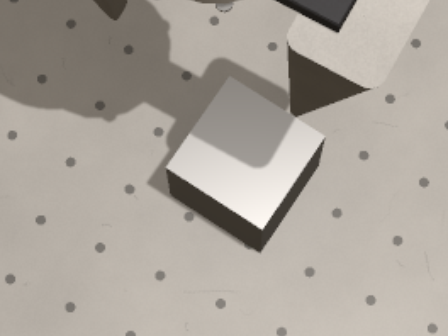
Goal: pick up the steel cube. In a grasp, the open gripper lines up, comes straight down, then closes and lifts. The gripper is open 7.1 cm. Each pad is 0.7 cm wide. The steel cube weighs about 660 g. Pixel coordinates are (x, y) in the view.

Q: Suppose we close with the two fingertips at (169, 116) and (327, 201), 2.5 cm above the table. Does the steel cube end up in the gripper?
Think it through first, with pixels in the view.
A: Way in: clear.
The fingers overlap it by 1.9 cm from their tips.
Width at the pads: 4.4 cm
Once gripped, the pads press on it head-on.
Weight: about 660 g
Center of mass: (245, 166), 0.3 cm horizontally from the middle of where it's gripped
The pads can hold that.
Answer: Yes.
